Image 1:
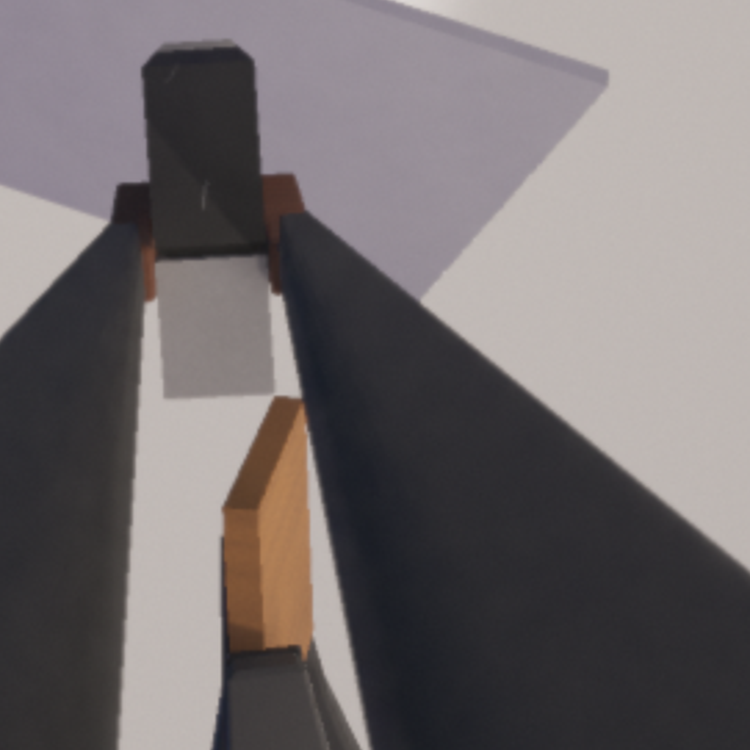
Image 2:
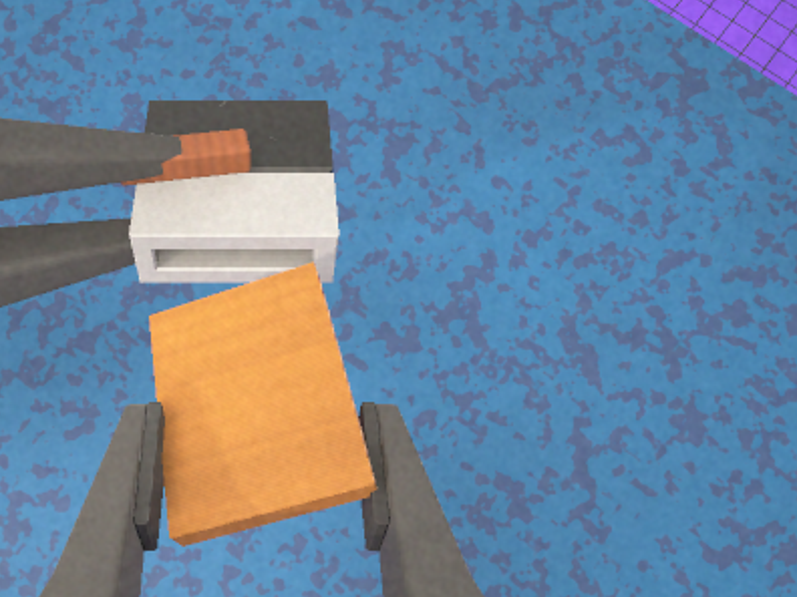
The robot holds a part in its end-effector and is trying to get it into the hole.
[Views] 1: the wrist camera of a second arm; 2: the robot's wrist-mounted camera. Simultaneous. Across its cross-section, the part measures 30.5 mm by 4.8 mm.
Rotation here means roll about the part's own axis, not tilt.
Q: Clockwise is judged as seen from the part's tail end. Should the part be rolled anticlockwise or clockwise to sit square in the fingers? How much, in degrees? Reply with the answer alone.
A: 17 deg clockwise
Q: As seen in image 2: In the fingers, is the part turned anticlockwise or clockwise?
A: Anticlockwise
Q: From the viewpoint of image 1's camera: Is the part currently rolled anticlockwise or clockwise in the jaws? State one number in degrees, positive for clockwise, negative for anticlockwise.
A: +17
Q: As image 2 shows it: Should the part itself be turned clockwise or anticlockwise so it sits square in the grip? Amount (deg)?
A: 17 deg clockwise
